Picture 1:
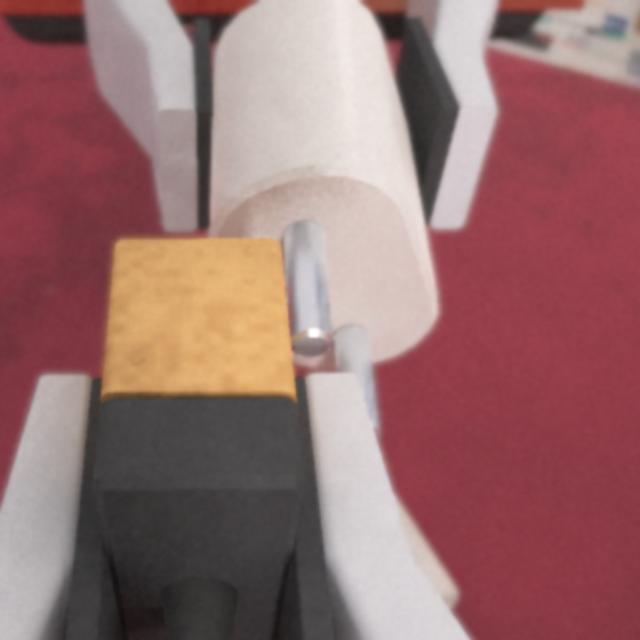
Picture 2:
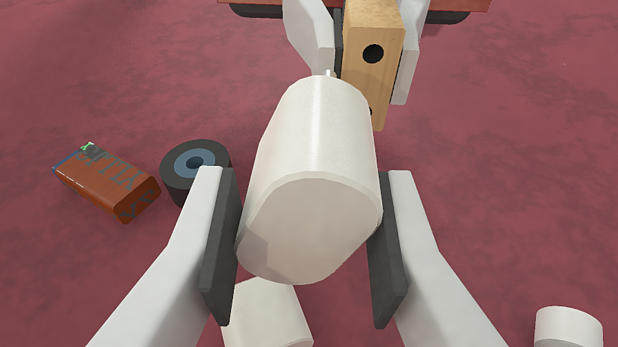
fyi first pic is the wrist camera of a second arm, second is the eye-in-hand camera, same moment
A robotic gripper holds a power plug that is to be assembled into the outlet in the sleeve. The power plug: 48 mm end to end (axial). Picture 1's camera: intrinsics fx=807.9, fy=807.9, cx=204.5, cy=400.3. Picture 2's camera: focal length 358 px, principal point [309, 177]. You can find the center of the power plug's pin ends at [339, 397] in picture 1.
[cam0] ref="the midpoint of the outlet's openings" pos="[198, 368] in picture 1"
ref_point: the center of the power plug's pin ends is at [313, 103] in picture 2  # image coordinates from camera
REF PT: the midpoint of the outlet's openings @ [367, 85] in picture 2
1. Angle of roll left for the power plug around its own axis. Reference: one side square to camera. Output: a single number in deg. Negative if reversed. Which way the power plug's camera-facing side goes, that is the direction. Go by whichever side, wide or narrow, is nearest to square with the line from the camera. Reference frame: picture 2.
-22.1
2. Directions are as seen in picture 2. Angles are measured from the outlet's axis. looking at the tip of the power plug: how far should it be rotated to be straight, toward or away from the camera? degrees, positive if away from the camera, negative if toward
-5.4°
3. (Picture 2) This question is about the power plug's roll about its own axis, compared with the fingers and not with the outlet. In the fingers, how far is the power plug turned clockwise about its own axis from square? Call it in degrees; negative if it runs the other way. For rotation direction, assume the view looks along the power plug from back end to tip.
+24.2
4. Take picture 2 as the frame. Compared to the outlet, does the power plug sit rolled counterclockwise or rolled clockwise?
Clockwise
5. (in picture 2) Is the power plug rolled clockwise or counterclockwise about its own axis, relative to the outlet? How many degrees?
Clockwise, 24.0°
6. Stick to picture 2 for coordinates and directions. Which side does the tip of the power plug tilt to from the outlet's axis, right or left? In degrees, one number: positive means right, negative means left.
+1.0
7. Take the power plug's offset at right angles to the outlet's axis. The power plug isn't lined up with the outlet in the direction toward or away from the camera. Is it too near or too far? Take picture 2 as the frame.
Too far
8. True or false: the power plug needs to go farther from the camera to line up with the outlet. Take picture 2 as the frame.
False
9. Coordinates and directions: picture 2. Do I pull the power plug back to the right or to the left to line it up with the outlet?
right
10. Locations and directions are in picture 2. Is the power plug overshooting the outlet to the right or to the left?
left
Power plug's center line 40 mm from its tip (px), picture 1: [317, 145]
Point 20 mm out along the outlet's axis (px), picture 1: [197, 235]
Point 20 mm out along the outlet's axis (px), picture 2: [374, 134]
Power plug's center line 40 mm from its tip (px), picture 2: [304, 207]
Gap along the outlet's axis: 1 mm
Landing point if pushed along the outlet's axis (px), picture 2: [313, 101]
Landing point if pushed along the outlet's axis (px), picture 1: [340, 404]
